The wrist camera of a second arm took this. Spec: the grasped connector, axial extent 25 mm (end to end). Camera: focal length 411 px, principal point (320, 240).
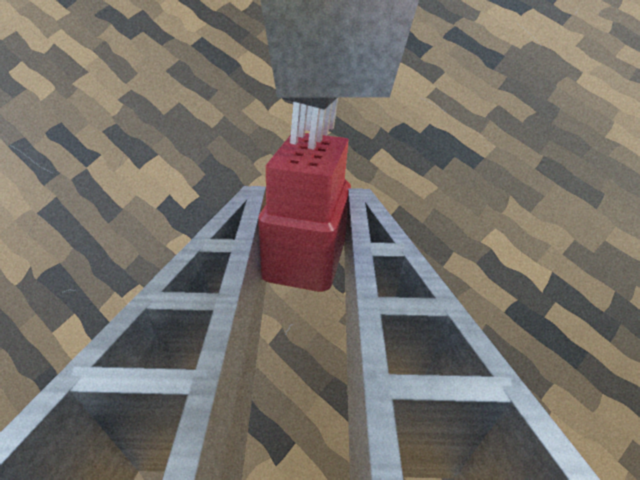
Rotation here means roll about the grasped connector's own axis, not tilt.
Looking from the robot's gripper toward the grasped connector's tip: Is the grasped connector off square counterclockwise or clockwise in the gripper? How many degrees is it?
24° clockwise
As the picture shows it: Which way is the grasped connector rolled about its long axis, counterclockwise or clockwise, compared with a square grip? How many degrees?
24° clockwise
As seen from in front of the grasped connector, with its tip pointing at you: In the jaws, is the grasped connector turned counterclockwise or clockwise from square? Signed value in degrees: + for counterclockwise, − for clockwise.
24
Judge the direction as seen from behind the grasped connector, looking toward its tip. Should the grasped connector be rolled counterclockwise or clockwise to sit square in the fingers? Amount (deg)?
24° counterclockwise
